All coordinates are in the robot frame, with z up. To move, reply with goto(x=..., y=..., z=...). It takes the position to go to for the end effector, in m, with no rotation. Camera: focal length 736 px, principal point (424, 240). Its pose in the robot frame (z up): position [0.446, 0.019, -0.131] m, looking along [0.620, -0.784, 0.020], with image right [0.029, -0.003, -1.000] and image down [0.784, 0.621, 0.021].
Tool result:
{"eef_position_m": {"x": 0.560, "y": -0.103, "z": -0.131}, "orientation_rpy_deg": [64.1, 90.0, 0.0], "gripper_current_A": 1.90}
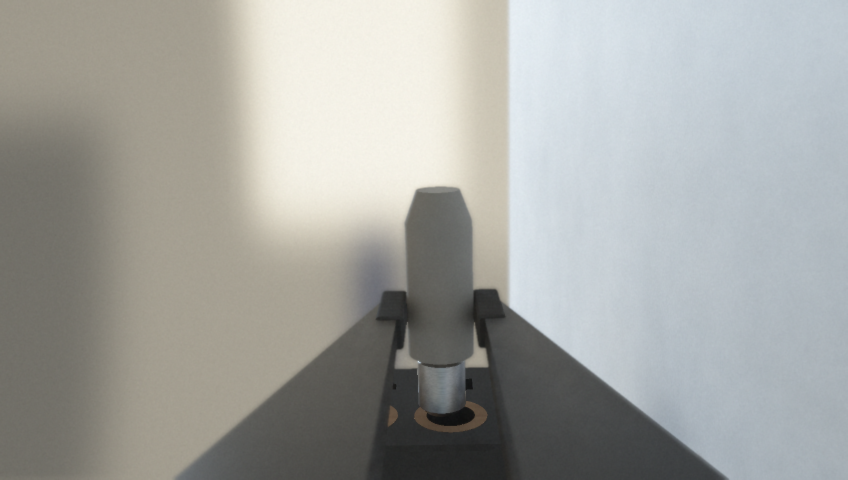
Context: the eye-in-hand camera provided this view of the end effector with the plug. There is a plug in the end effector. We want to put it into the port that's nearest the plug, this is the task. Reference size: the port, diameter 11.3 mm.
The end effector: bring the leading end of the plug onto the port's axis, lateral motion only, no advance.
goto(x=0.561, y=-0.104, z=-0.133)
